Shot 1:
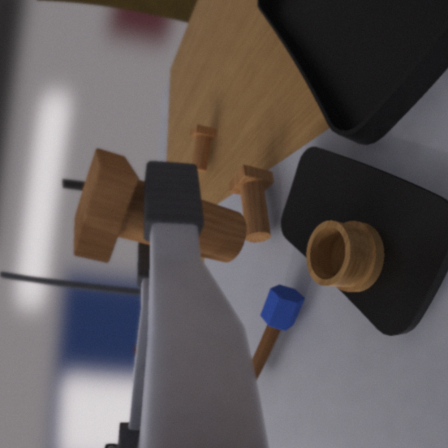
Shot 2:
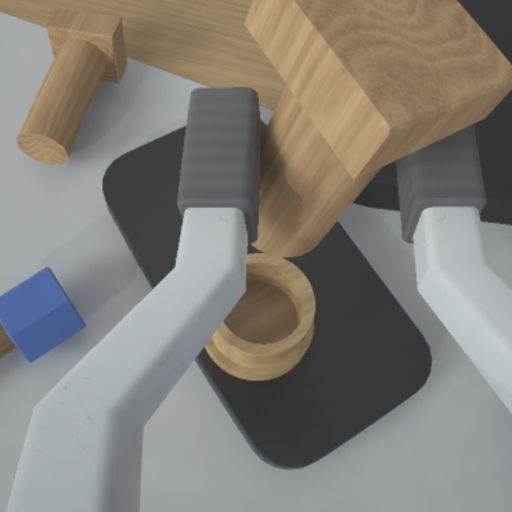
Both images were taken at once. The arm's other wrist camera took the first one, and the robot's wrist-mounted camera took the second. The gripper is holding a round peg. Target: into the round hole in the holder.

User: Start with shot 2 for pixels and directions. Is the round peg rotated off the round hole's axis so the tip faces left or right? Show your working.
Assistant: Tip at (280,212)
30 mm back along its center line: (341,116)
If it were straight, that would be at (302,113)
The difference has a component of 39.7 px right
At about 7.06 px/mm, that's 39.7 / 7.06 = 5.6 mm
Its rear end leans asin(5.6 / 30) = 11° that way, so its tip points left
Answer: left
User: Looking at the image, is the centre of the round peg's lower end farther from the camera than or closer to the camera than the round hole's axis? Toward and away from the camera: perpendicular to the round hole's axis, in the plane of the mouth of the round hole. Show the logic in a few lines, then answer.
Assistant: Shot 2: tip at (280,212), round hole at (261,302)
Shot 1: tip at (229,236), round hole at (326,253)
Let g be the gap along the axis, d the offset away from shot 2's camera, and s the offset to the right in shot 2
s ≈ -0.3 mm
In shot 2 it looks 16.7 mm out along the axis: 0.34 g + 0.94 d = 16.7
In shot 1 it looks 33.2 mm out along the axis: 0.72 g + 0.27 d - 0.64 s = 33.2
Solving: g = 45.3 mm, d = 1.4 mm
Answer: farther
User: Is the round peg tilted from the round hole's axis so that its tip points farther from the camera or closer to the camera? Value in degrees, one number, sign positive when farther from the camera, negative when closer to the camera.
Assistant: -3
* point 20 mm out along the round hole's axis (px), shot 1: (289,248)
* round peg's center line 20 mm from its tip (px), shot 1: (178,222)
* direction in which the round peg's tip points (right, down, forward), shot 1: [0.91, 0.23, 0.34]
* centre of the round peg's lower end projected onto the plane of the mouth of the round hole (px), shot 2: (261,297)
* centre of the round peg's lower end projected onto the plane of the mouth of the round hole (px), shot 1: (325,250)
